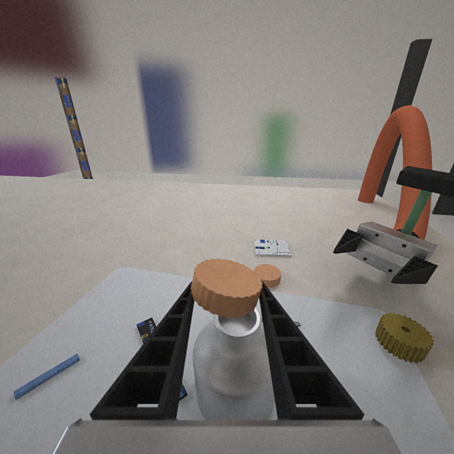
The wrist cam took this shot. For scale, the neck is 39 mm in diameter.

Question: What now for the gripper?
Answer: Tilt the held lid's back end 12° left and 7° to the near side, pivoting on its bottom. Move the held lid 10 mm right and 15 mm to the far side. Then slide it straight on.
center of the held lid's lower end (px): [224, 293]
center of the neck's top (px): [237, 316]
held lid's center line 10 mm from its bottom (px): [227, 281]
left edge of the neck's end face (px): [214, 316]
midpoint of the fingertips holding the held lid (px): [227, 285]
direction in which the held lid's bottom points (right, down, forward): [-0.21, 0.93, 0.30]
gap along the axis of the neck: 38 mm
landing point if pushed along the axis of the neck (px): [224, 331]
